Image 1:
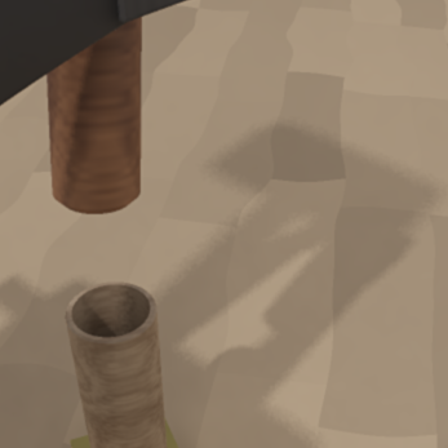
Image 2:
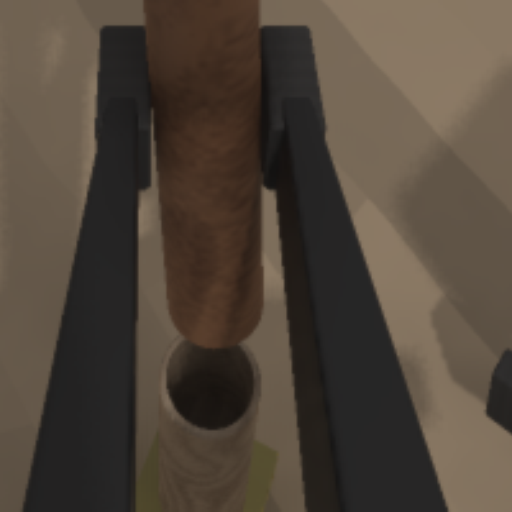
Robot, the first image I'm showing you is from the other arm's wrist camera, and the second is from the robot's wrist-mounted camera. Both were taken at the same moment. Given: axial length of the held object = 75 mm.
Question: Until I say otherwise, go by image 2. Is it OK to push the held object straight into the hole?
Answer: Not yet. Swing the held object's top 4° right and 8° to the near side, pivoting on its lower end. Then slide it straight in.
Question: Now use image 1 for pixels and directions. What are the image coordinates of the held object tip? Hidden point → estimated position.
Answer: (96, 199)
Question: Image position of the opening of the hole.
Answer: (110, 309)
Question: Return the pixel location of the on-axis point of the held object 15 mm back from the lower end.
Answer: (94, 116)
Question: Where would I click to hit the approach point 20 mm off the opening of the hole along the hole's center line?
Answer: (99, 224)
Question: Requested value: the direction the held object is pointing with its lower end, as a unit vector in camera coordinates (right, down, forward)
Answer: [-0.01, 0.83, 0.56]
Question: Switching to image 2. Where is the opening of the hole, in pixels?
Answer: (210, 378)
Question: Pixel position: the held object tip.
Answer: (215, 307)
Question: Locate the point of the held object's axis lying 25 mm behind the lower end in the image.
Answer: (210, 197)
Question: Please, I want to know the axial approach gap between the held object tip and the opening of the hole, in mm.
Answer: 25
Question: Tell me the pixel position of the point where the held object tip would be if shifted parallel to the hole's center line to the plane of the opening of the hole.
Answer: (210, 378)
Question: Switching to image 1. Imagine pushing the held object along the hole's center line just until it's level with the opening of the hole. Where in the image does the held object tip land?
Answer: (110, 309)
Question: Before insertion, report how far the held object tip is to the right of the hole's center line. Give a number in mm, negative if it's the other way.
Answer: 0
